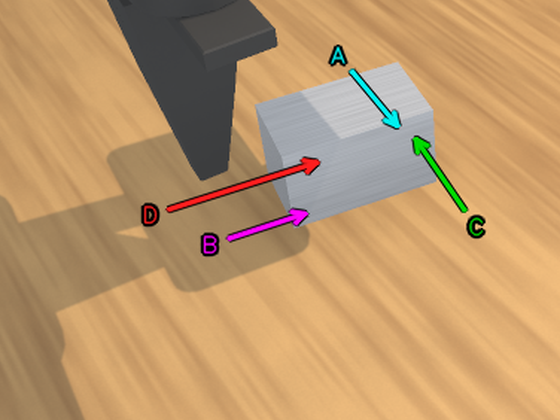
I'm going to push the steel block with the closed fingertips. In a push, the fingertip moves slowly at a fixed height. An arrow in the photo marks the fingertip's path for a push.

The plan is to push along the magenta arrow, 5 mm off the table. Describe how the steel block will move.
It slides, and turns counterclockwise by about 10° (seen from above).

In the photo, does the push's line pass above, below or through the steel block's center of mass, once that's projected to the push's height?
Below it

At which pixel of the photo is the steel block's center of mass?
(347, 143)

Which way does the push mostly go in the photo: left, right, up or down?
right

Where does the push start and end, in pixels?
From (229, 238) to (305, 213)
